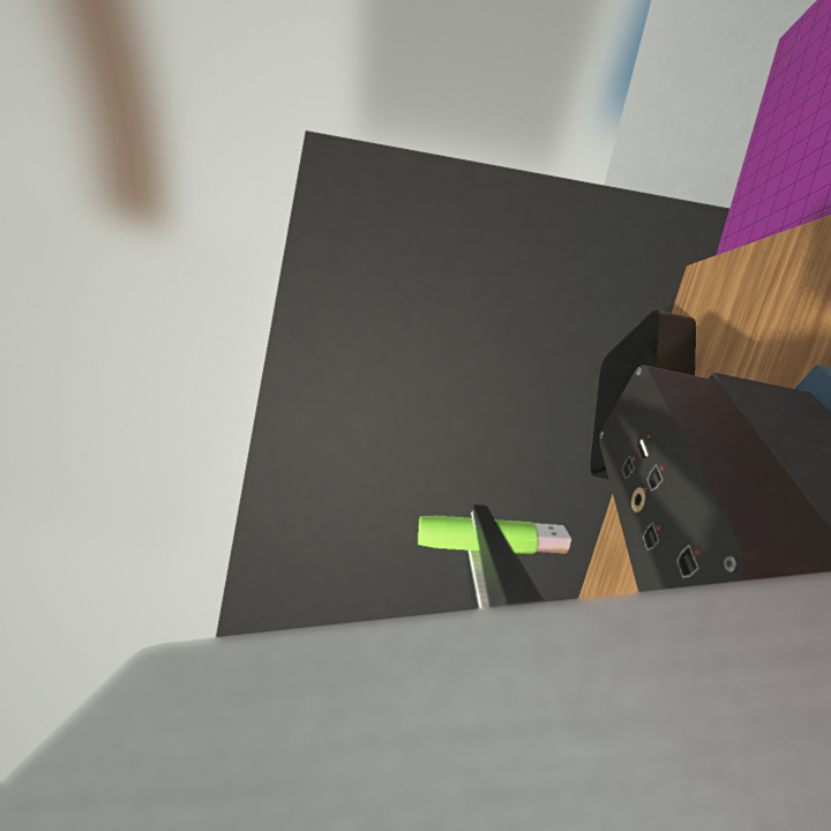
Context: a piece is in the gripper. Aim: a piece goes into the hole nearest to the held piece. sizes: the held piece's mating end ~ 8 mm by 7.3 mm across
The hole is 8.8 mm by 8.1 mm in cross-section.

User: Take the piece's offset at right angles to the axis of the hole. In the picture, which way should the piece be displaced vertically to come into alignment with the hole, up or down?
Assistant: Up
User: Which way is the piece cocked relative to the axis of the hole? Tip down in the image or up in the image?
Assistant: Up
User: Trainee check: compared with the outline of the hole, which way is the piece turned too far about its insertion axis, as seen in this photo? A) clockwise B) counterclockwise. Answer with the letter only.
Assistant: B
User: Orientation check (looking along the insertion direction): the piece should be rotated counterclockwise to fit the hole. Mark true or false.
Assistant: False
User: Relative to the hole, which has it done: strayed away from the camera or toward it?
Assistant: toward
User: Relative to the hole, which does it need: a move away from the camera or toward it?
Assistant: away
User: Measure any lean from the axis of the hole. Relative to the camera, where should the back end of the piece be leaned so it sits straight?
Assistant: Away from the camera
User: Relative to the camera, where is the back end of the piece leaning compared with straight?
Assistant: Toward the camera
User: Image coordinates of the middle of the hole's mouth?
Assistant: [686, 562]
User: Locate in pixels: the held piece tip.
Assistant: [565, 540]
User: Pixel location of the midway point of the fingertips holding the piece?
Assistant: [475, 527]
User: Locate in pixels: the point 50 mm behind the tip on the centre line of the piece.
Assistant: [429, 531]
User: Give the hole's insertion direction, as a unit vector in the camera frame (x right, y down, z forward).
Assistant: [0.97, 0.22, -0.07]
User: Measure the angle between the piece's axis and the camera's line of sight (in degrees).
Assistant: 67 degrees
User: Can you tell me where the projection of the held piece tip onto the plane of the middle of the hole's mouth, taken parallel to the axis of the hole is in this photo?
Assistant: [689, 570]
